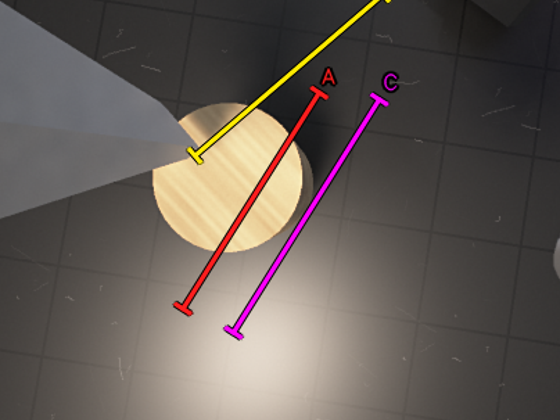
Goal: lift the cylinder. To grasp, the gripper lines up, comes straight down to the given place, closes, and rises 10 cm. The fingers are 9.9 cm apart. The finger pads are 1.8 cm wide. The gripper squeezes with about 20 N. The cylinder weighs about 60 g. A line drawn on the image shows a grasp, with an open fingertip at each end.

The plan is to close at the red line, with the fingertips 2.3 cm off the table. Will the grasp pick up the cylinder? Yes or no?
Yes
